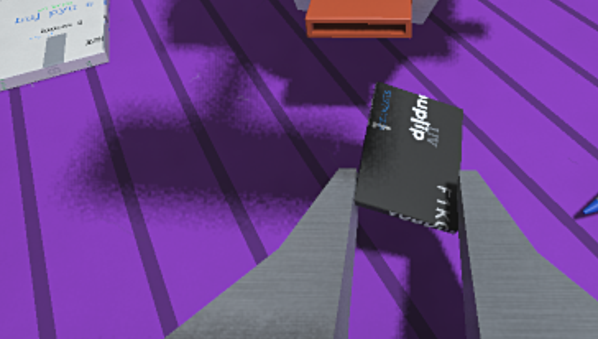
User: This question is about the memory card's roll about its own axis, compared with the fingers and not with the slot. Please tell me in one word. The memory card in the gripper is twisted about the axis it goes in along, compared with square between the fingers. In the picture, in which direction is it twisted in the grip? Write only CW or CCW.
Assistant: CW
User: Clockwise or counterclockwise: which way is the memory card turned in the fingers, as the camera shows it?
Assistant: clockwise
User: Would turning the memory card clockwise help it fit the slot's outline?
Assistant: No.
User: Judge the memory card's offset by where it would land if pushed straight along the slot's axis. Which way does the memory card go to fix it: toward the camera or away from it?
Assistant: Toward the camera, 13 mm.
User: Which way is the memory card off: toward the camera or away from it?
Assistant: Away from the camera, 13 mm.
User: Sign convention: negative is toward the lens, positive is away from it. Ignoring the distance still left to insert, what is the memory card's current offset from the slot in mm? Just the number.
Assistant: 13
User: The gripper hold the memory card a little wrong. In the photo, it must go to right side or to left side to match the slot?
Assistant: Left side
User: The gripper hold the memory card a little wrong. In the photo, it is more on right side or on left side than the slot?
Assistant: Right side
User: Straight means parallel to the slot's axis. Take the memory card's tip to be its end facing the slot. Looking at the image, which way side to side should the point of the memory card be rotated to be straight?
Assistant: Left
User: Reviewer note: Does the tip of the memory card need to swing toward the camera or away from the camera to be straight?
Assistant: The tip needs to swing 13° away from the camera.
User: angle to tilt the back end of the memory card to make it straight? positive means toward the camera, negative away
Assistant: +13°
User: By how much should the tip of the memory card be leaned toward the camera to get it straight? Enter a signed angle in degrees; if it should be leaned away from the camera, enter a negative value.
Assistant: -13°
